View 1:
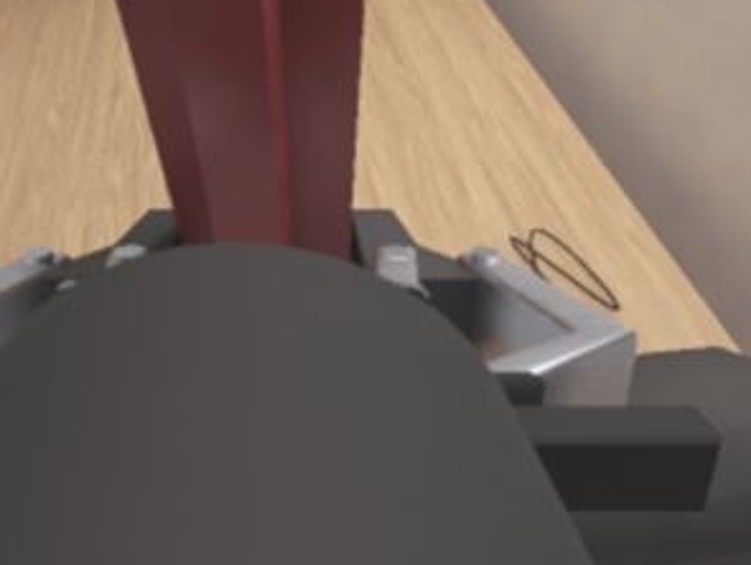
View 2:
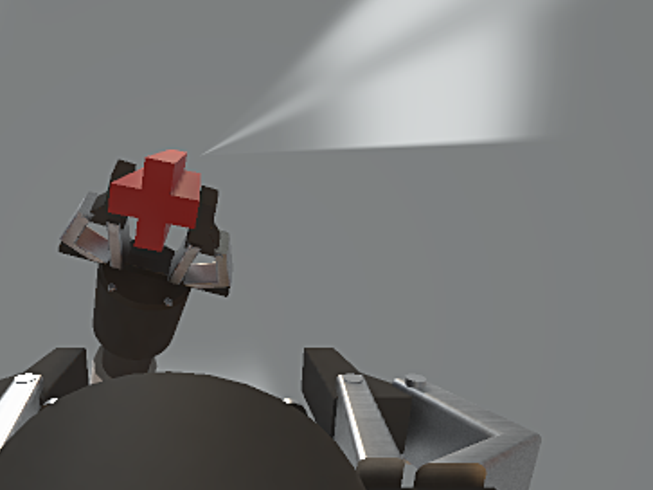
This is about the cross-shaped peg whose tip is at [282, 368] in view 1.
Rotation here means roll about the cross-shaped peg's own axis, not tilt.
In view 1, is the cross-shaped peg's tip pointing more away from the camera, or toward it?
Away
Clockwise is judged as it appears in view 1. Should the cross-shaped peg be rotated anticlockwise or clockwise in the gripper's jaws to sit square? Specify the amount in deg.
Anticlockwise, 6°
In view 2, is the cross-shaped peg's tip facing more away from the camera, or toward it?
Toward
